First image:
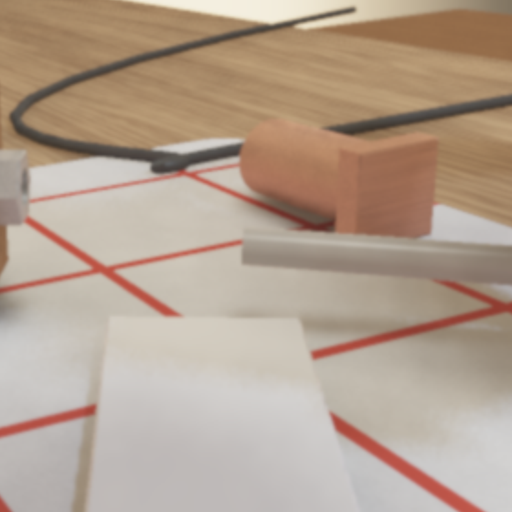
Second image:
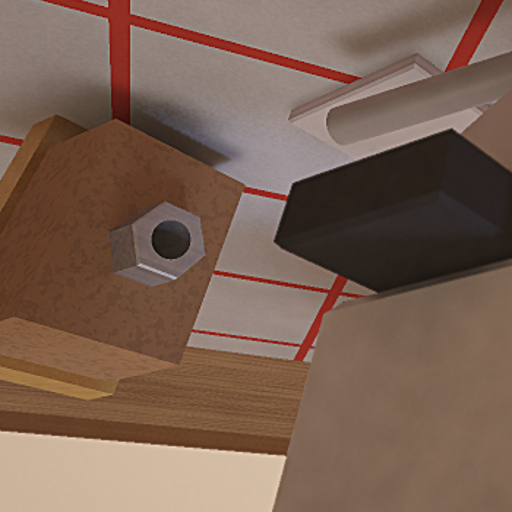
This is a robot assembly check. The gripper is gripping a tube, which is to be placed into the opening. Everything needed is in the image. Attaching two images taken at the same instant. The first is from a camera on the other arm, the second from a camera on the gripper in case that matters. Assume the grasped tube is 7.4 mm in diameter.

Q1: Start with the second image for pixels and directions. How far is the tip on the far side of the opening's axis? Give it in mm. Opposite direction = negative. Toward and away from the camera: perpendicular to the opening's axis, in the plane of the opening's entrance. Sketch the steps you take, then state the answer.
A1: The second image: tip at (341, 126), opening at (171, 239)
The first image: tip at (242, 246), opening at (24, 187)
Let g be the gap along the axis, d the offset away from the second image's camera, and s the offset downward in the second image
s ≈ -9.6 mm
In the second image it looks 29.9 mm out along the axis: 0.57 g + 0.82 d + 0.04 s = 29.9
In the first image it looks 42.4 mm out along the axis: 0.98 g - 0.09 d - 0.15 s = 42.4
Solving: g = 42.5 mm, d = 7.4 mm
Final answer: 7.4
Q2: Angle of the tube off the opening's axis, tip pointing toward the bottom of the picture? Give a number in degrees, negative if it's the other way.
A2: -2
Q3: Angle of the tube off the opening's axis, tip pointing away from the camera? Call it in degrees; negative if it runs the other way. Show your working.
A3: If it were straight, the tube would be seen about 46° from end-on
It's seen about 51° from end-on
Its tail end leans 51 - 46 = 5° further from the camera, so its tip points nearer to the camera
Final answer: -5
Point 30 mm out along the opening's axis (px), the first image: (178, 187)
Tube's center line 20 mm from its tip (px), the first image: (352, 254)
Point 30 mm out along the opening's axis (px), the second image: (279, 203)
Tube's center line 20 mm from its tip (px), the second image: (432, 98)
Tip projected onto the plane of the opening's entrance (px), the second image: (189, 182)
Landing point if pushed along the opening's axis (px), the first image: (28, 243)
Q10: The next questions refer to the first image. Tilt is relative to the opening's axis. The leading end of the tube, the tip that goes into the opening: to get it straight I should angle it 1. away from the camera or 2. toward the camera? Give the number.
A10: 2
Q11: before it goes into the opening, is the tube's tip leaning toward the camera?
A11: no
